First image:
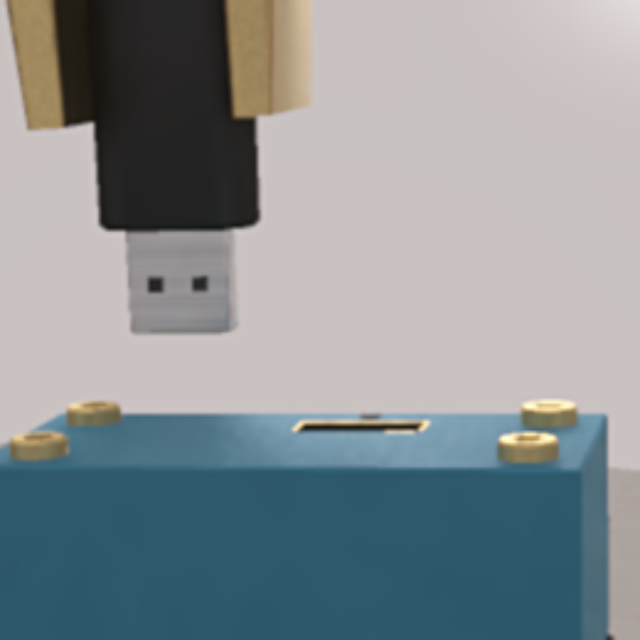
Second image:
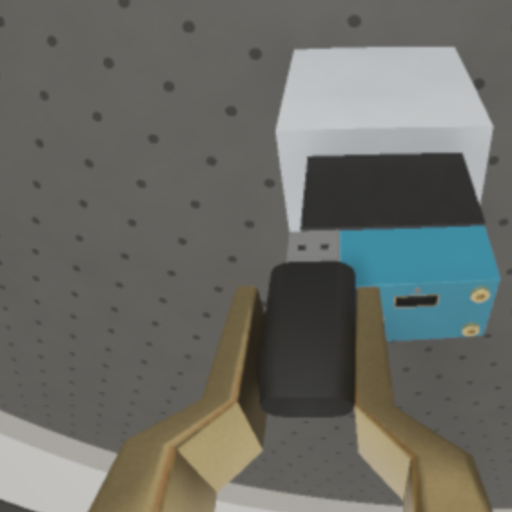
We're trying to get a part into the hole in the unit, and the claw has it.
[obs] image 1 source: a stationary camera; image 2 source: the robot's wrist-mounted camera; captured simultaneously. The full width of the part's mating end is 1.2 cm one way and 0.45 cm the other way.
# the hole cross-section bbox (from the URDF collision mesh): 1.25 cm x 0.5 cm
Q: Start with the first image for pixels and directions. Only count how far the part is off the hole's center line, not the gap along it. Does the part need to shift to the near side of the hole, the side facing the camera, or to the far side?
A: near
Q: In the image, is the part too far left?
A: Yes
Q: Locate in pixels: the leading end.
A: (184, 330)
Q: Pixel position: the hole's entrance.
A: (361, 426)
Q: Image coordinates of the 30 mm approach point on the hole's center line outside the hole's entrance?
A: (352, 125)
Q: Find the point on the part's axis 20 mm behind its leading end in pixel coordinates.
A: (176, 157)
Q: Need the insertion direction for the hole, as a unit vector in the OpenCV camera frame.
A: [0.04, 0.97, 0.25]
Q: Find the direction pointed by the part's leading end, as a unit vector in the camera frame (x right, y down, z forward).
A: [0.04, 0.97, 0.24]
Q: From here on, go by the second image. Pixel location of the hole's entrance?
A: (416, 301)
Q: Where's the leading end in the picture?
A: (315, 236)
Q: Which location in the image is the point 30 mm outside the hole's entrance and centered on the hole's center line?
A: (427, 390)
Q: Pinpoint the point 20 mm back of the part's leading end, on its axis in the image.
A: (311, 302)
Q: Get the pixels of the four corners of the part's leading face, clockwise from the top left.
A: (289, 230), (339, 229), (340, 242), (291, 244)
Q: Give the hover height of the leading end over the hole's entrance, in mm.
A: 5.3 mm
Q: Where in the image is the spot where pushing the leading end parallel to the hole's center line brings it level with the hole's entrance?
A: (316, 221)
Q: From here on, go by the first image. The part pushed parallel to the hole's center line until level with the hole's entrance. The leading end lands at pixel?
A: (187, 375)
